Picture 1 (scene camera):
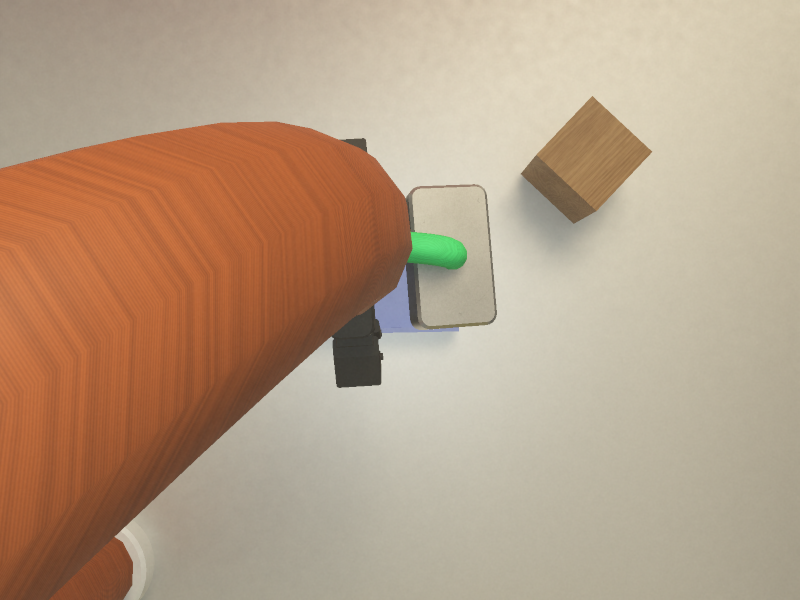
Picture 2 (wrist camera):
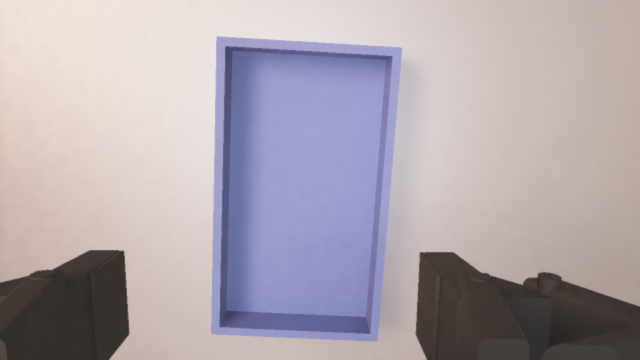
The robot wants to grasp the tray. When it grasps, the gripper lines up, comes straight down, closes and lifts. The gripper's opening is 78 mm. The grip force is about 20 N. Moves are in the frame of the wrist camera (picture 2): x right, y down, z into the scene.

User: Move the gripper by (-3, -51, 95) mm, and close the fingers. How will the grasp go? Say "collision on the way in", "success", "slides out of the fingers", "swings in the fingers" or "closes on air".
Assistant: collision on the way in

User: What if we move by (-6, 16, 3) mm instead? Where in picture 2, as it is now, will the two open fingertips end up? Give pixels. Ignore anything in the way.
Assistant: (111, 349) and (393, 350)
